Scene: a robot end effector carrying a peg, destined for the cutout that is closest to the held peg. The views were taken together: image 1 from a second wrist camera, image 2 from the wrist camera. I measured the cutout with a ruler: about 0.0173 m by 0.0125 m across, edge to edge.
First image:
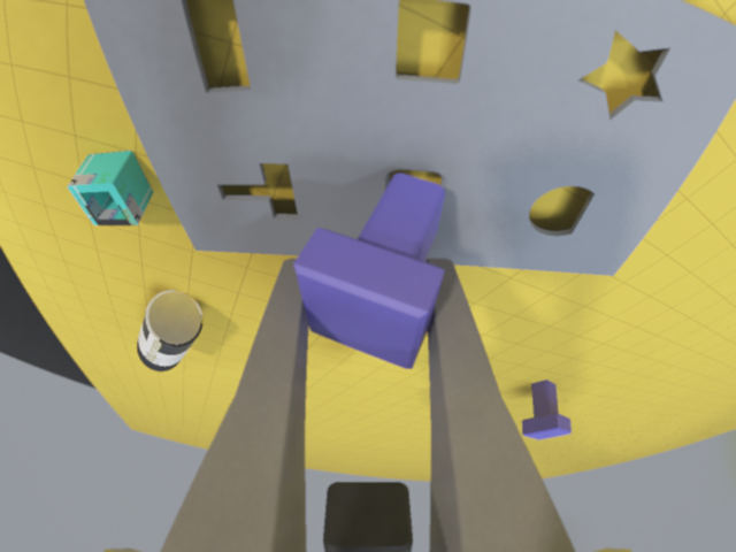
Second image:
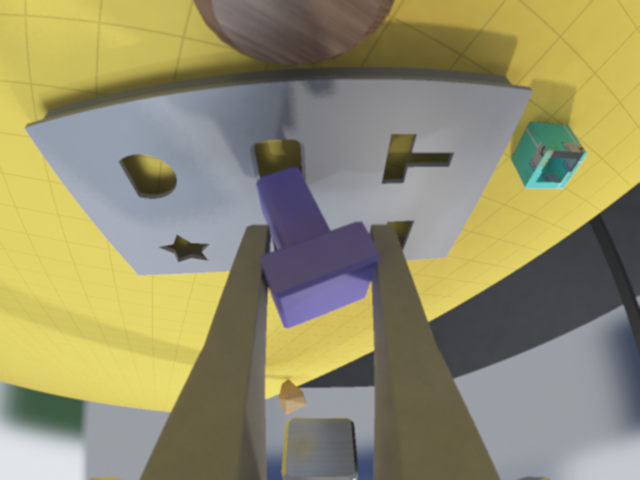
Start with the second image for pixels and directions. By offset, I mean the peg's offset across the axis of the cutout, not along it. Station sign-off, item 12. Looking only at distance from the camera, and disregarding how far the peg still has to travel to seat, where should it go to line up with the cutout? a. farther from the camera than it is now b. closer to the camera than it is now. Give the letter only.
b
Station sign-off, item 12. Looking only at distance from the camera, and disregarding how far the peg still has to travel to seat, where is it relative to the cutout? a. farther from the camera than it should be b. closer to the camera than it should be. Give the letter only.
a
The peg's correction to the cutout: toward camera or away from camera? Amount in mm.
Toward camera, 4 mm.
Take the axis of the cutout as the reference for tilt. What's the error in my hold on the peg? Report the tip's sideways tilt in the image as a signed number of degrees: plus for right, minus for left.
-19.0°
